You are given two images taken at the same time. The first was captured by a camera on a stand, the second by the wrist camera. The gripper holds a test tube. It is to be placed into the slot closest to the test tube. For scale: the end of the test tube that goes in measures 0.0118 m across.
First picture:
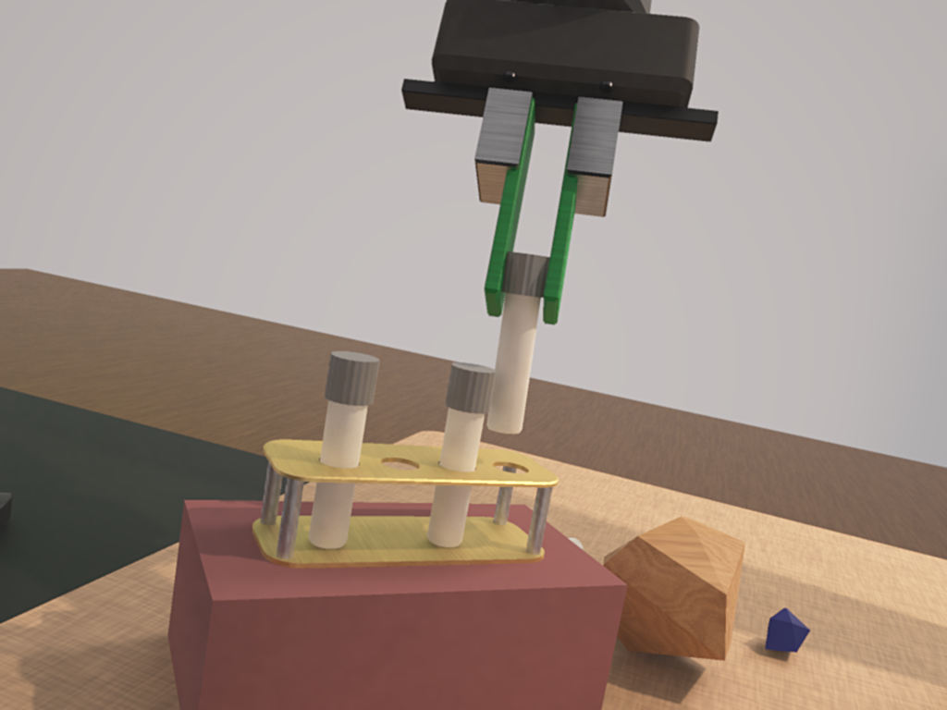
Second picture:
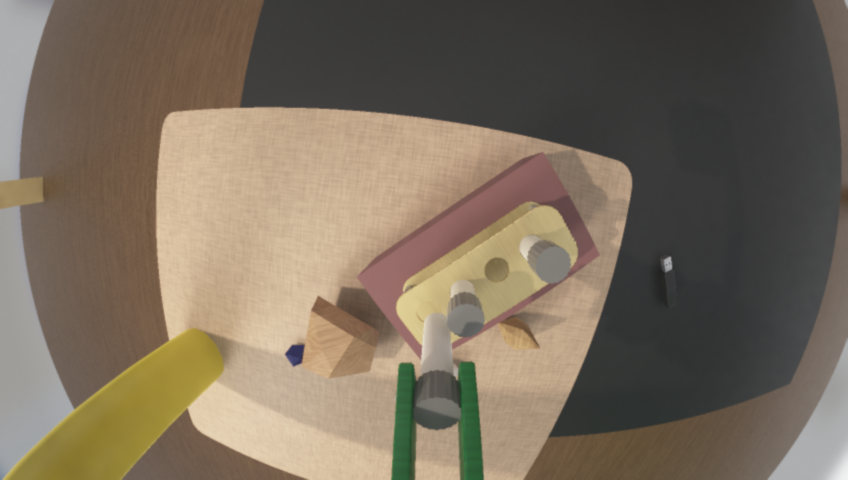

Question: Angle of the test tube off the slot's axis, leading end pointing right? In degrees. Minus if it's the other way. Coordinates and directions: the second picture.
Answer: -3

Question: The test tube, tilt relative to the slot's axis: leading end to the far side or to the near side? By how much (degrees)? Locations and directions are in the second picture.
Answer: Near side, 2°

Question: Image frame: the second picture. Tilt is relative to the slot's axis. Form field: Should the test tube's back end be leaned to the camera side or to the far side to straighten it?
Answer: The back end should be leaned 2° to the camera side.

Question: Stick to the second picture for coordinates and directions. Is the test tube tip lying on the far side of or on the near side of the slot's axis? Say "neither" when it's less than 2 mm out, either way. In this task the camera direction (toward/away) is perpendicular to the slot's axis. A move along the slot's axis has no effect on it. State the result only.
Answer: neither

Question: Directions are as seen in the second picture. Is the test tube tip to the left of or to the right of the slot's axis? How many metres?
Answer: Right, 0.004 m
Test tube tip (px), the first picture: [503, 430]
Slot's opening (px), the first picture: [510, 467]
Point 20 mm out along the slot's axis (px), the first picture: [521, 410]
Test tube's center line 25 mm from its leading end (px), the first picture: [514, 356]
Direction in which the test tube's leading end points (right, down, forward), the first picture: [-0.14, 0.99, 0.10]
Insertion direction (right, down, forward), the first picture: [-0.17, 0.97, 0.15]
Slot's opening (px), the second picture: [428, 312]
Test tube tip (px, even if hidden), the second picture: [436, 323]
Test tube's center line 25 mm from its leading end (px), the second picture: [437, 353]
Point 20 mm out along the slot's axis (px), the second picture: [426, 330]
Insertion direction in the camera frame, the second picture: [0.08, -0.18, 0.98]
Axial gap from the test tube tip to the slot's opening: 0.012 m
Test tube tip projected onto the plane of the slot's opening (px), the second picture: [437, 312]
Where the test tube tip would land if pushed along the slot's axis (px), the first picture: [497, 464]

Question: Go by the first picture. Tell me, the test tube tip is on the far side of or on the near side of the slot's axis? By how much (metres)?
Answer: 0.000 m

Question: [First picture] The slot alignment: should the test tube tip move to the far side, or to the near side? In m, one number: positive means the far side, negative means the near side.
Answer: 0.000
